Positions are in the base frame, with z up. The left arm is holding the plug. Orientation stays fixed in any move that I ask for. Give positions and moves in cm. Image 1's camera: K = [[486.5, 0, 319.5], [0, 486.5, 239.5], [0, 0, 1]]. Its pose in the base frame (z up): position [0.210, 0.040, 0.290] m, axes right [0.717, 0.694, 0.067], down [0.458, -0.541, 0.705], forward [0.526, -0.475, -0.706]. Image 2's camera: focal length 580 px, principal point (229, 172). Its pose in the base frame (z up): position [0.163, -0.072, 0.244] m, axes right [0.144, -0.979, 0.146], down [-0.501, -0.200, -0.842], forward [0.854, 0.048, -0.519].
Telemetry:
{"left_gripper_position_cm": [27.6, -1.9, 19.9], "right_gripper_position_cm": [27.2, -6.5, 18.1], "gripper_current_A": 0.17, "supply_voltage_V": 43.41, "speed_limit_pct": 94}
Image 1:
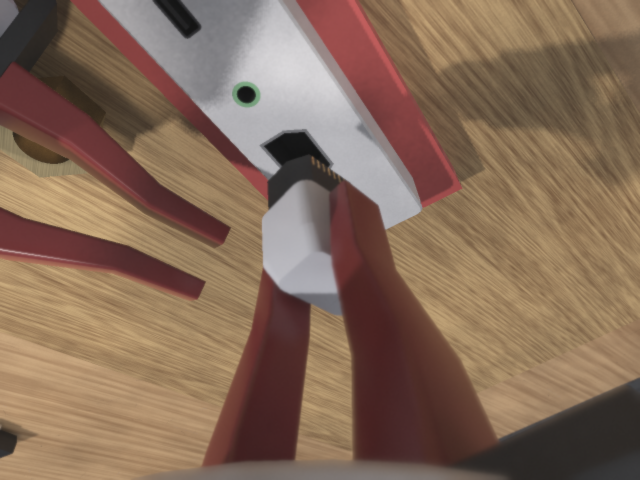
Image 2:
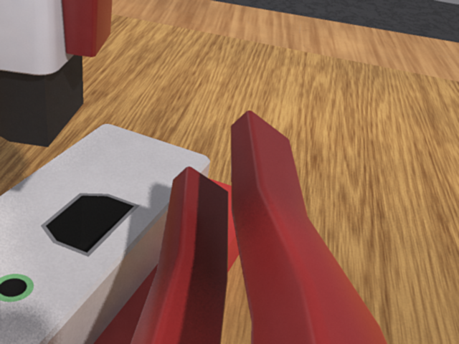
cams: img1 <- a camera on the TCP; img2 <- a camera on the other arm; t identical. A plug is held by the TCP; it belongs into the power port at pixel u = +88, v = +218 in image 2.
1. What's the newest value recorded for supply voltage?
43.41 V

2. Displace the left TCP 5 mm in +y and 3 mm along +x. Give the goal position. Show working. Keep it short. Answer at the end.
Now at [27.6, -1.9, 19.9]
Move by [0.3, 0.5, 0.0]
x: 27.6 + 0.3 = 27.9
y: -1.9 + 0.5 = -1.4
z: 19.9 + 0.0 = 19.9
Answer: [27.9, -1.4, 19.9]
